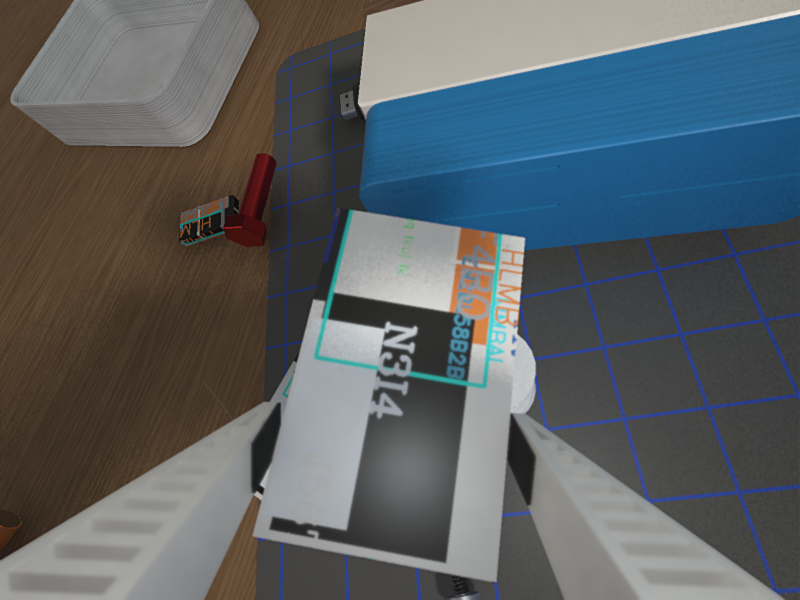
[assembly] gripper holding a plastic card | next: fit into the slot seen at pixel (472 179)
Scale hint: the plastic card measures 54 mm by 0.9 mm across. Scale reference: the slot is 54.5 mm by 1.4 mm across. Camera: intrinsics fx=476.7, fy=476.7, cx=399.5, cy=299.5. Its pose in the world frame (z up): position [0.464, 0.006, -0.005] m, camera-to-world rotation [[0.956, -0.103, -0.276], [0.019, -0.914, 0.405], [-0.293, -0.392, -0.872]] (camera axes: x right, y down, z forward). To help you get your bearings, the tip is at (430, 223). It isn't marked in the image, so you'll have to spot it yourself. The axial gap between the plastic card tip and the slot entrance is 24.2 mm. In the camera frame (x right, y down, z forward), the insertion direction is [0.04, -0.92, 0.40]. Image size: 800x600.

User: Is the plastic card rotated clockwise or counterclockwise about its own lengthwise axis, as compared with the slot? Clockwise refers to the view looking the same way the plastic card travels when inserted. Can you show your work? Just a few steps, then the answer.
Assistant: Across its tip, its midline runs from (342, 208) to (519, 237)
Matched to the slot, that would run from (348, 224) to (522, 221)
So it's rolled about 19° clockwise
=> Clockwise
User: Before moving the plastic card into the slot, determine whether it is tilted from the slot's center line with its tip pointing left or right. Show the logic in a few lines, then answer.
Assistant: Tip at (430, 223)
50 mm back along its center line: (400, 396)
If it were straight, that would be at (426, 398)
The difference has a component of 26.2 px left
At about 4.07 px/mm, that's 26.2 / 4.07 = 6.4 mm
Its back end leans asin(6.4 / 50) = 7° that way, so its tip points right
=> Right
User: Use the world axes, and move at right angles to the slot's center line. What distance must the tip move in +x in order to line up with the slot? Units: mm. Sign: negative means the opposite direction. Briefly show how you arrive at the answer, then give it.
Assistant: Move right ≈ 12.7 mm, along [0.98, -0.02, -0.19]
Move away from the camera ≈ 12.5 mm, along [-0.19, 0.00, -0.98]
x: 12.7 × 0.98 + 12.5 × -0.19 = 10.1 mm
=> 10.1
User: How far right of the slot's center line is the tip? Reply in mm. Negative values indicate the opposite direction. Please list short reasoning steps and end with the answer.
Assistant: Tip at (430, 223), slot at (472, 179)
Gap along the axis ≈ 24.2 mm
Pushed straight in, it lands at (431, 155)
Its miss has a component of 40.5 px left
Scale that way ≈ 3.19 px/mm
Offset = 40.5 / 3.19 = 12.7 mm
=> -12.7
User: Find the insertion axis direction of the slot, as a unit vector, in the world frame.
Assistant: [0.02, 1.00, 0.00]
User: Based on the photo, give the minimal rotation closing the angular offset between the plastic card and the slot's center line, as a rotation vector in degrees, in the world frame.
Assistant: [1, 0, 7]
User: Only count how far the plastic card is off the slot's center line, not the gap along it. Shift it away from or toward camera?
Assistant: Away
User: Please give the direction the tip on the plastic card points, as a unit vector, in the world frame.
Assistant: [0.15, 0.99, -0.01]
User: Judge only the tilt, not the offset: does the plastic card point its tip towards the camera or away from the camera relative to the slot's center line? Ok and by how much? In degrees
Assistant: Towards, 1°
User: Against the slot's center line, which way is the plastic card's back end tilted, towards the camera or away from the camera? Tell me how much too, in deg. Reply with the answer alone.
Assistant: Away, 1°
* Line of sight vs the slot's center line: 52°
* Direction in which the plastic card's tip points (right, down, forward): [0.17, -0.91, 0.37]
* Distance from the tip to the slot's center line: 17.9 mm
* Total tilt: 7°
